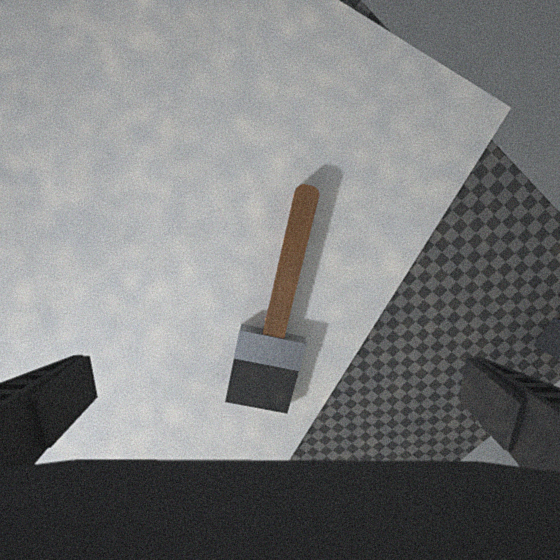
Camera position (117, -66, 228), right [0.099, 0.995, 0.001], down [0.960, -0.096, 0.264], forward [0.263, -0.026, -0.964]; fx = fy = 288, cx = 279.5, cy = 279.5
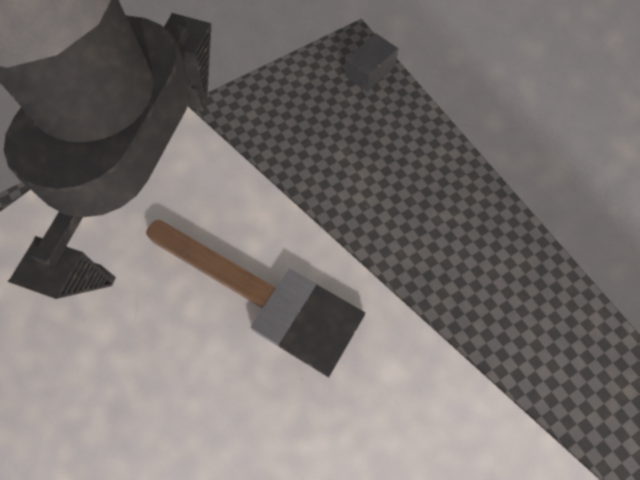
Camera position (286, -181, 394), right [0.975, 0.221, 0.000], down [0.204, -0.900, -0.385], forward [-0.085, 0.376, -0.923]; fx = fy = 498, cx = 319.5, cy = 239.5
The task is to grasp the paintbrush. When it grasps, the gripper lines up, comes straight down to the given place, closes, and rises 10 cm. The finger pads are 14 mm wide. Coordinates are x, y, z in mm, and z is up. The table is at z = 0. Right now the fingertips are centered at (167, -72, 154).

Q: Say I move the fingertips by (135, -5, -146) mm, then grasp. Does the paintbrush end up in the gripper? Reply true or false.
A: false
